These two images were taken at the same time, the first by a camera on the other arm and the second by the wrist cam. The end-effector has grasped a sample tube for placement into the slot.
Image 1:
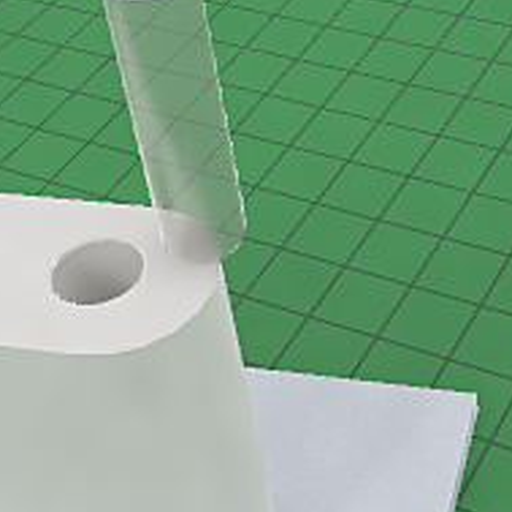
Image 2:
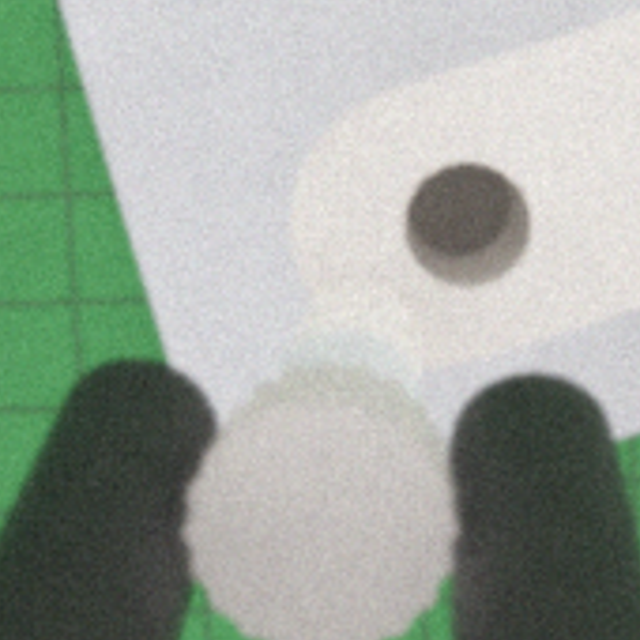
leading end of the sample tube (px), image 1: (205, 237)
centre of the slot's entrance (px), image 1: (96, 269)
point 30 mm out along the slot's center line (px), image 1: (37, 58)
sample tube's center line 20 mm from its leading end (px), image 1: (175, 100)
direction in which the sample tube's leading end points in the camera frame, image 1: [0.10, 0.80, 0.59]
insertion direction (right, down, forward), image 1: [0.10, 0.80, 0.59]
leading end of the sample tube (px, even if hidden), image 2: (361, 335)
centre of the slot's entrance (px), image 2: (467, 225)
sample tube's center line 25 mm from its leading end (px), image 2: (352, 378)
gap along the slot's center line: 0.7 mm
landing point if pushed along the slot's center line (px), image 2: (361, 334)
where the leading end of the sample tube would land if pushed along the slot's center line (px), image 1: (206, 241)
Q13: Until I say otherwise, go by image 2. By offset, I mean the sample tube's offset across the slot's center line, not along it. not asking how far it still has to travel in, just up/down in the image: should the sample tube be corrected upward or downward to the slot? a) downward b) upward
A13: b
